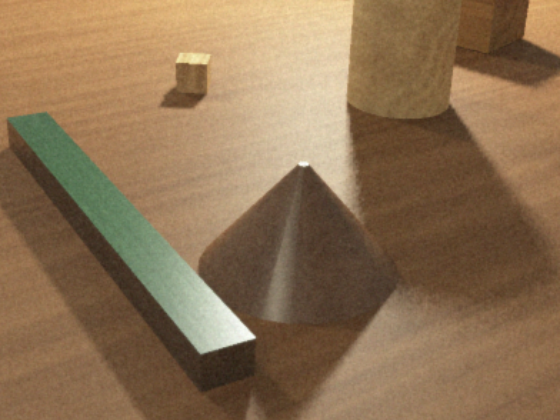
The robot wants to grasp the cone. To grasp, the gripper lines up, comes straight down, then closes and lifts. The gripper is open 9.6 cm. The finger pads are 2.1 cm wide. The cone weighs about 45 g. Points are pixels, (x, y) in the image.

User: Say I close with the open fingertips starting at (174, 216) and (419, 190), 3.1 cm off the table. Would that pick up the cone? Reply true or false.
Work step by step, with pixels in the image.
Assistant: Way in: clear.
The fingers overlap it by 1.4 cm from their tips.
They meet a corner or a slope.
That's too steep for friction to hold.
Answer: false
